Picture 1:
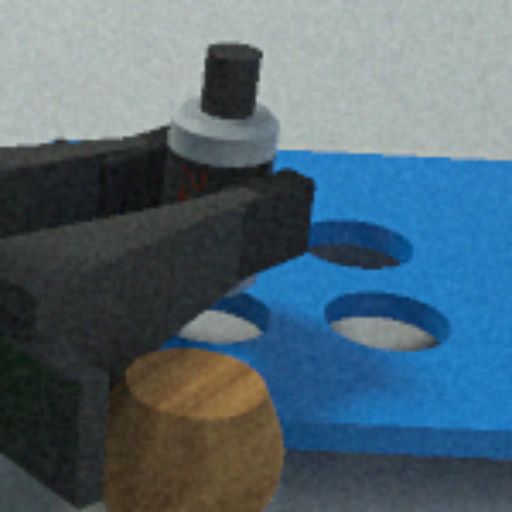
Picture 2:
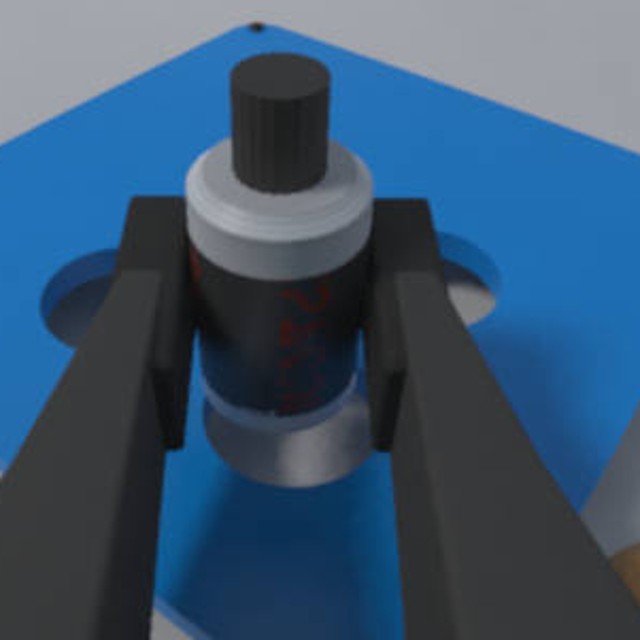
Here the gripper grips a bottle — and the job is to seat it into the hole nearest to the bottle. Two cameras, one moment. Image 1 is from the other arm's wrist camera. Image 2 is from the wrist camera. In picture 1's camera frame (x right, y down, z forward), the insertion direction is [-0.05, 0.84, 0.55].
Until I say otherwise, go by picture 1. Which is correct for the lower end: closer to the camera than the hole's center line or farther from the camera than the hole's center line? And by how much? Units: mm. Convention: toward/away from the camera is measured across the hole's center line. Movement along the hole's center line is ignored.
farther, 2 mm
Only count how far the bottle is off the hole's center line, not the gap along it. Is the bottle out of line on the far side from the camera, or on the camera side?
On the far side from the camera, 2 mm.
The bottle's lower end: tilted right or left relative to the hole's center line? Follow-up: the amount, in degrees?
0.0°
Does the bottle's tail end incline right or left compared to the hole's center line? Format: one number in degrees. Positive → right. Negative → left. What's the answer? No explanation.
0.0
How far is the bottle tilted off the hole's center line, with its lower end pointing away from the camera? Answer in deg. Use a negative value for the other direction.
0.0
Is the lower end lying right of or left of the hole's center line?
left
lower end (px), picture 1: [204, 279]
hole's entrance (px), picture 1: [208, 312]
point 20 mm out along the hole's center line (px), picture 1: [219, 226]
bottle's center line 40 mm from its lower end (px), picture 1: [228, 97]
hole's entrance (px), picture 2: [293, 411]
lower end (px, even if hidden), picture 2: [278, 382]
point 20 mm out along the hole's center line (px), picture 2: [295, 318]
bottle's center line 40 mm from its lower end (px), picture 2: [279, 148]
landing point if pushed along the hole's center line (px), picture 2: [278, 410]
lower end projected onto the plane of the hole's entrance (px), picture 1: [201, 307]
